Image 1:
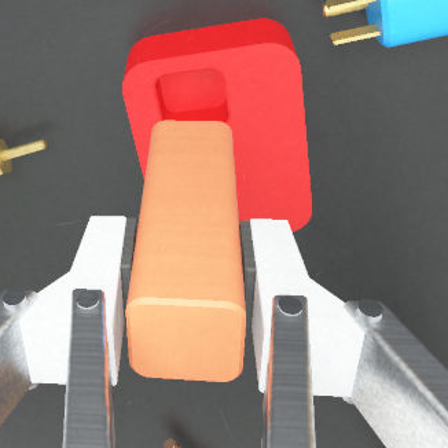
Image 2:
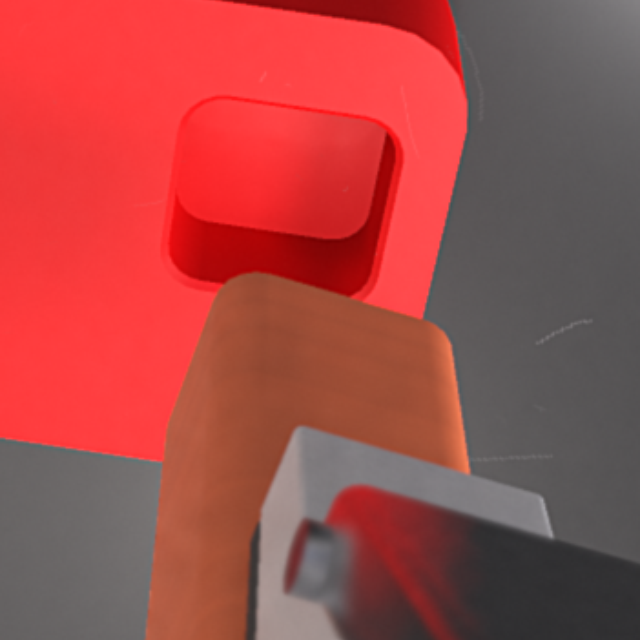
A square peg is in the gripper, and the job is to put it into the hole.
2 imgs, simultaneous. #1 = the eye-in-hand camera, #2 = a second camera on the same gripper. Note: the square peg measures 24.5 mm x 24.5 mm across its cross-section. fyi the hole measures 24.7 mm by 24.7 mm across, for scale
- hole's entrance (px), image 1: (192, 102)
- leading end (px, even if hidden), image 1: (191, 153)
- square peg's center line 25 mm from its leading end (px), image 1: (189, 203)
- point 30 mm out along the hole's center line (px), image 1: (192, 148)
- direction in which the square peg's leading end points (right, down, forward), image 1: [0.10, -0.49, 0.87]
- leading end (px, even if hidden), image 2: (306, 391)
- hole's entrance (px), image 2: (279, 205)
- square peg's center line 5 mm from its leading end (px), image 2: (306, 419)
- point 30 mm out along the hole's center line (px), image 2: (273, 344)
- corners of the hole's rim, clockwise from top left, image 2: (190, 96), (403, 128), (364, 309), (162, 278)
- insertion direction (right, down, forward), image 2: [0.08, -0.50, 0.86]
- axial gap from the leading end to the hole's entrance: 38 mm
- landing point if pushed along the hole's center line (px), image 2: (309, 211)
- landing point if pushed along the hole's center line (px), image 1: (190, 94)

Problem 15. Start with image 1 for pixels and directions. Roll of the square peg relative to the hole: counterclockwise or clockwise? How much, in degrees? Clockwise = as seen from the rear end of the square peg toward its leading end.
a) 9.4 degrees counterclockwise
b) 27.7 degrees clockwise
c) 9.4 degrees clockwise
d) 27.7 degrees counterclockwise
c

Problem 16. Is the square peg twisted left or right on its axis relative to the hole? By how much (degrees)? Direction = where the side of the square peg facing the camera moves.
9.4 degrees right

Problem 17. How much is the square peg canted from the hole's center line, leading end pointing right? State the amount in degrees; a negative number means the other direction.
+1.3

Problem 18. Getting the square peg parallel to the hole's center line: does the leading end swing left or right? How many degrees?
1.3 degrees left

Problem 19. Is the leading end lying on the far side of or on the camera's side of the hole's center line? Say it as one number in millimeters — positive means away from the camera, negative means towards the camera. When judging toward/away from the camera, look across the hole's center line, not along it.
-4

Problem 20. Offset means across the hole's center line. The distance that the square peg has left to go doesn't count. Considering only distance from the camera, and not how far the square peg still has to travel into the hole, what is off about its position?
It is too close to the camera

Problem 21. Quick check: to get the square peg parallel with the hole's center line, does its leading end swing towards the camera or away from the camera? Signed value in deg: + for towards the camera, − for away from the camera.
+0.8

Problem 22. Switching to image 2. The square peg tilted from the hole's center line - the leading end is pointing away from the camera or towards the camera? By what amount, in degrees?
1.1 degrees away

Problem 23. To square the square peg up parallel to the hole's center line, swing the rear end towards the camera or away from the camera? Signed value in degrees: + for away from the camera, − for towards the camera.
+1.1

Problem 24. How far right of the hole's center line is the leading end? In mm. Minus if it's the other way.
+4

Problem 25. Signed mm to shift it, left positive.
4 mm
